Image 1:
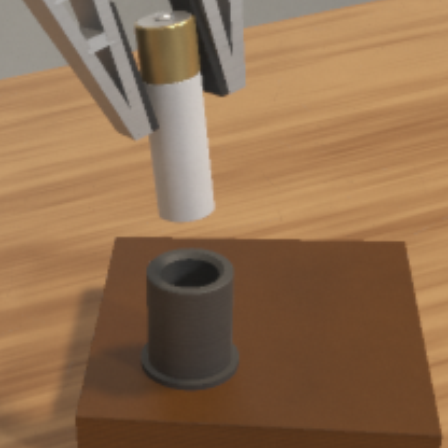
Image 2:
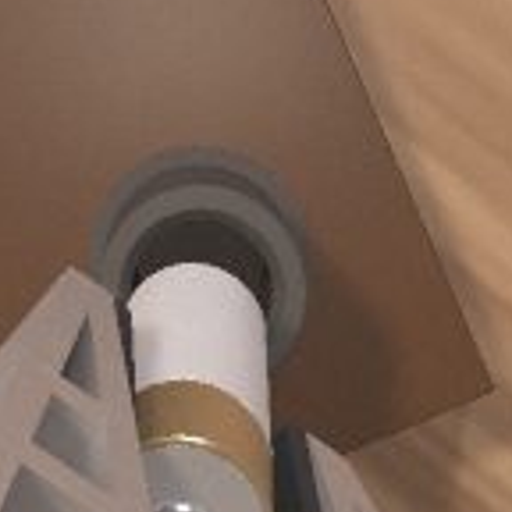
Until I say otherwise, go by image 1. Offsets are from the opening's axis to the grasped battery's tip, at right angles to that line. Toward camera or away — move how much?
1.6 mm toward the camera.
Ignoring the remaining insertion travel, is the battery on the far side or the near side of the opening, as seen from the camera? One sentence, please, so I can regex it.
It is on the far side.
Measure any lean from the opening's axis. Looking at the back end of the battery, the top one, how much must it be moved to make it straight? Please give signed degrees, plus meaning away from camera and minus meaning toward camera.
-5°
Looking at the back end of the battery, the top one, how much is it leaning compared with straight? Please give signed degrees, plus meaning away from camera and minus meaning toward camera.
+5°
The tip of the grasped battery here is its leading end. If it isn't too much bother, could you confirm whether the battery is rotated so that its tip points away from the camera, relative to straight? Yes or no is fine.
No
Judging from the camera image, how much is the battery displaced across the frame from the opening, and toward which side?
0.9 mm toward the left
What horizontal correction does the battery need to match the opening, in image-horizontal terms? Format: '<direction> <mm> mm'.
right 0.9 mm
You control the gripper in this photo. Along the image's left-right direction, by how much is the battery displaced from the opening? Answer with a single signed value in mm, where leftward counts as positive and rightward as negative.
+0.9 mm
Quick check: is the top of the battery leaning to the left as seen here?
Yes.
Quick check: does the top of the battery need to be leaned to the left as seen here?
No.
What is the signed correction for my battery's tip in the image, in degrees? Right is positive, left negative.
-6°
